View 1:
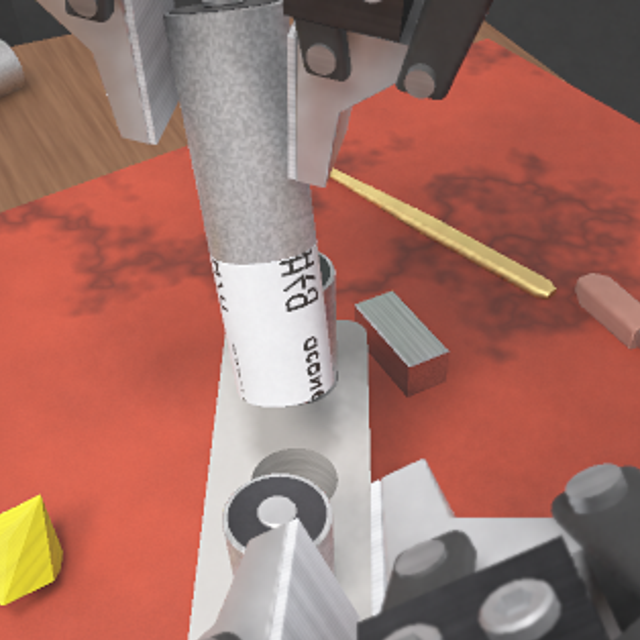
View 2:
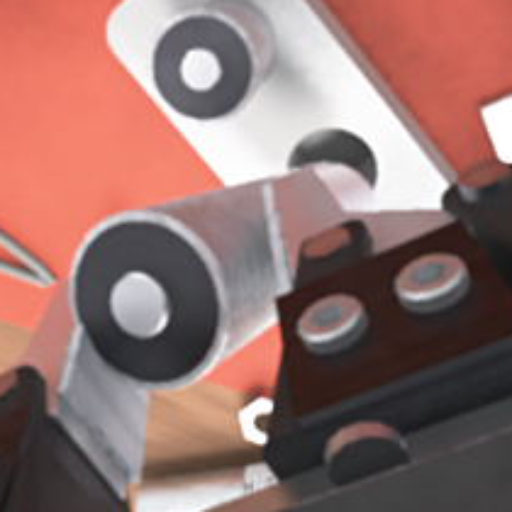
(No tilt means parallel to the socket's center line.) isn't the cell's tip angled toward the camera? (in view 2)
no
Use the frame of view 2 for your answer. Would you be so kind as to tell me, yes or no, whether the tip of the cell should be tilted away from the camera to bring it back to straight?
No
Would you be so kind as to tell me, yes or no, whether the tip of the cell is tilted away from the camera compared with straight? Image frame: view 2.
Yes
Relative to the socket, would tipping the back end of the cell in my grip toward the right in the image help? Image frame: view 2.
Yes
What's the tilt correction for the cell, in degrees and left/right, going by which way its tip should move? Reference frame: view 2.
16° left
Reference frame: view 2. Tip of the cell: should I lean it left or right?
Left.
